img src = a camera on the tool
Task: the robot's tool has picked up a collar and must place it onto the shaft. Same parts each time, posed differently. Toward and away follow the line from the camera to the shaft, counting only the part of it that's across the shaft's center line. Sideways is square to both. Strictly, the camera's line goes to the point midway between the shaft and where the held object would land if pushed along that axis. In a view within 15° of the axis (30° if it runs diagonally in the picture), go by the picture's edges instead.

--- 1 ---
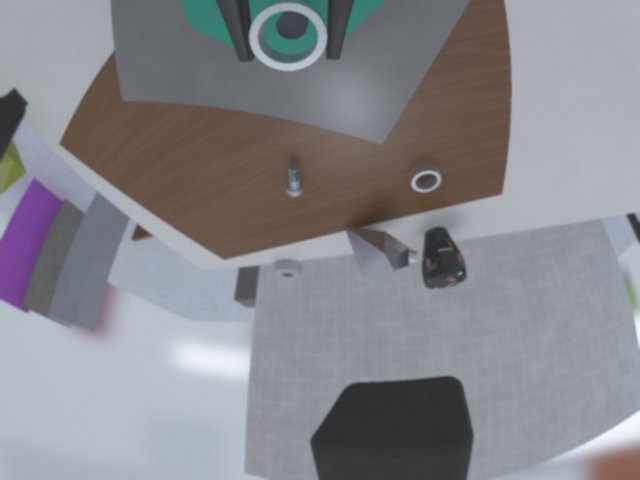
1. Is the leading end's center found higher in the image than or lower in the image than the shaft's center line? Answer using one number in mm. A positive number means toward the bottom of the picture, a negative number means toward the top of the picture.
0.5
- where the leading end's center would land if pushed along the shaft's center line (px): [292, 27]

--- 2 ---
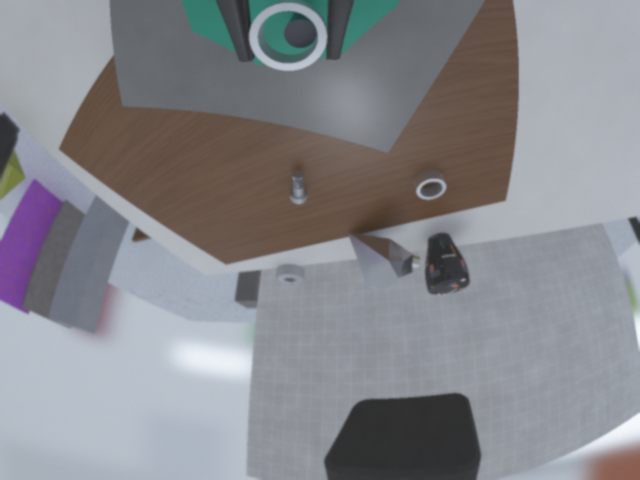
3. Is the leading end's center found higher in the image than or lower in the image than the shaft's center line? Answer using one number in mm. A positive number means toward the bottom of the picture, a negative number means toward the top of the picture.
-1.5
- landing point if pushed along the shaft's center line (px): [291, 30]

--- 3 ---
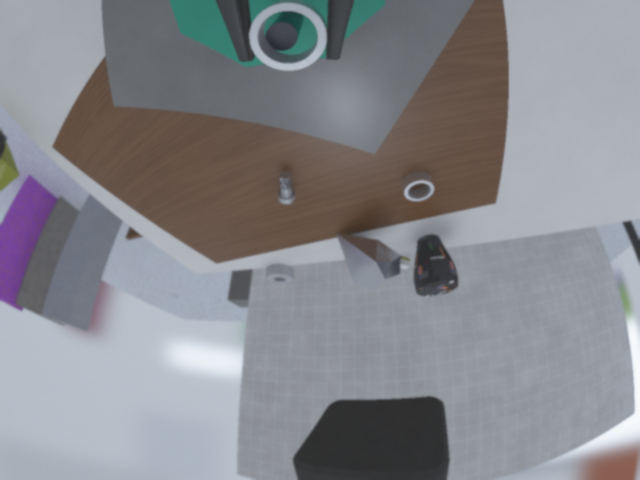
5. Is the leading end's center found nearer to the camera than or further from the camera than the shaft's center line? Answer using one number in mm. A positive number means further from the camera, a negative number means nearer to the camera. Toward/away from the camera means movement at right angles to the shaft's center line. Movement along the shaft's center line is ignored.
-4.1
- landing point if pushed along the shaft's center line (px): [291, 30]

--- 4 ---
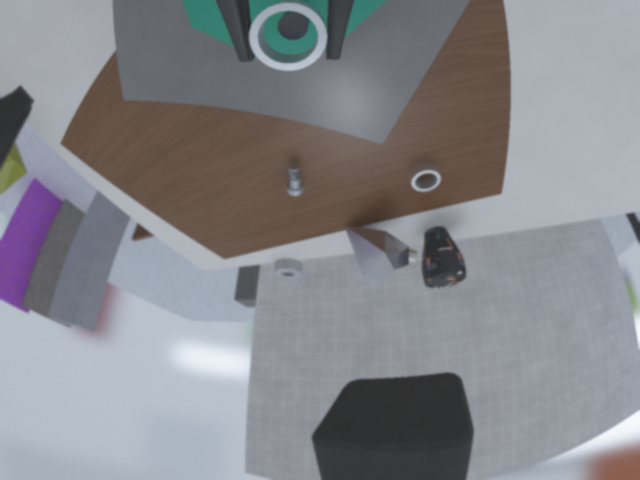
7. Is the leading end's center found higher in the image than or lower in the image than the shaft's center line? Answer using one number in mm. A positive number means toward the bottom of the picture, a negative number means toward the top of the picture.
0.0
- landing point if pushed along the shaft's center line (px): [292, 26]

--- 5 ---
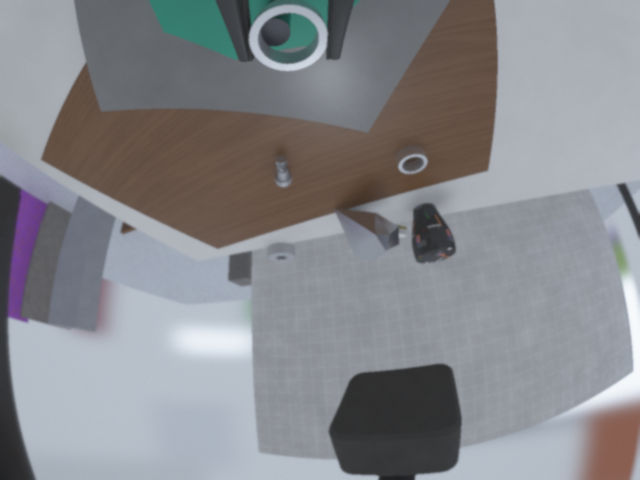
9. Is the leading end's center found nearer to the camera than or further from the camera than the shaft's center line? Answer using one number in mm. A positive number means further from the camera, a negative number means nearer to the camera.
-2.1
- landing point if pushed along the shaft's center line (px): [288, 29]
